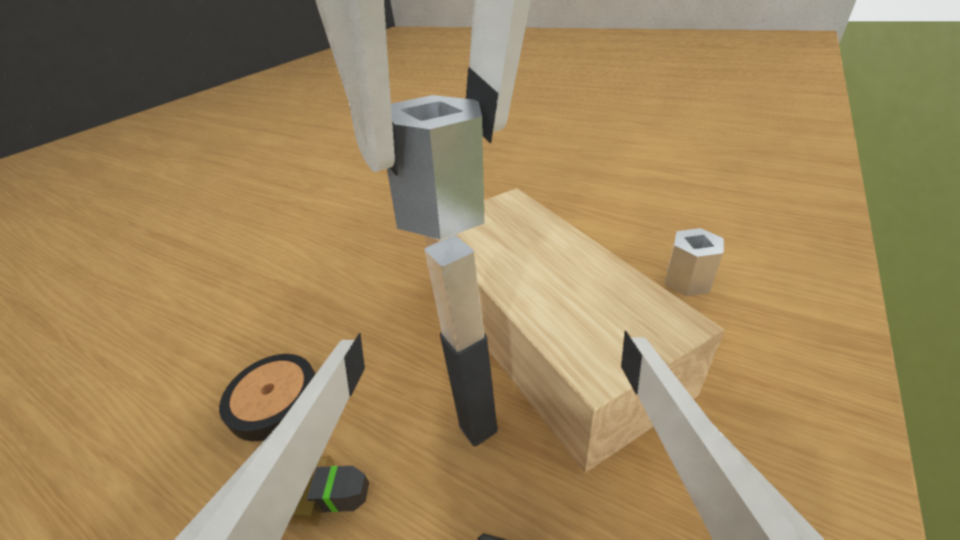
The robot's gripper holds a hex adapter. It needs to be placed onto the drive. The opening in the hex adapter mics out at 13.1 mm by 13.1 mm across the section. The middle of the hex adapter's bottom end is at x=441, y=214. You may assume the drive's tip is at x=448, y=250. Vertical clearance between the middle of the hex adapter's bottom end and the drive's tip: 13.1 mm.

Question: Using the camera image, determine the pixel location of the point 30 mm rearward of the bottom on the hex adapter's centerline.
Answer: x=432, y=118

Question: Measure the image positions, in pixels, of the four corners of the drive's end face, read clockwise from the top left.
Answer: x=423, y=248, x=455, y=234, x=475, y=251, x=441, y=266

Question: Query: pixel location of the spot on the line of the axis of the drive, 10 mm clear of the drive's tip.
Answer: x=444, y=224

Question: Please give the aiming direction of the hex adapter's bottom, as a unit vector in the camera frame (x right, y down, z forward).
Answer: [0.03, 0.80, 0.60]

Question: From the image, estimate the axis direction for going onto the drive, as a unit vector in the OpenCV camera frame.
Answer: [0.09, 0.77, 0.63]

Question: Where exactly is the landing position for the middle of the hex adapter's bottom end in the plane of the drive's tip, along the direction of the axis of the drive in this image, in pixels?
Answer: x=446, y=247

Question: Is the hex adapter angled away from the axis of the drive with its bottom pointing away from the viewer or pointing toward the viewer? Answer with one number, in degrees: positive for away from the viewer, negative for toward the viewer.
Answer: -2

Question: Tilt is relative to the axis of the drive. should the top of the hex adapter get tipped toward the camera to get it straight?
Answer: yes

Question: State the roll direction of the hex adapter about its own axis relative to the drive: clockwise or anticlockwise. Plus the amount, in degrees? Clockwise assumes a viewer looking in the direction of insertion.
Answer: 0 degrees

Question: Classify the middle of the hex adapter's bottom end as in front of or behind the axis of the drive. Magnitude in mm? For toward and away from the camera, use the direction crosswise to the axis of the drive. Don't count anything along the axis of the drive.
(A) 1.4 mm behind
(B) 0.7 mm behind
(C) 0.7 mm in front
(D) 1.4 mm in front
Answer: A

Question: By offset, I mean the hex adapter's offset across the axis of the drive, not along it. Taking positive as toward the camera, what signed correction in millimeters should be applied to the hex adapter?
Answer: +1.4 mm

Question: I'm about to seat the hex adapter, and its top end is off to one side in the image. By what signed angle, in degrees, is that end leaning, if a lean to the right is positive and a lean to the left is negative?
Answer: 4°
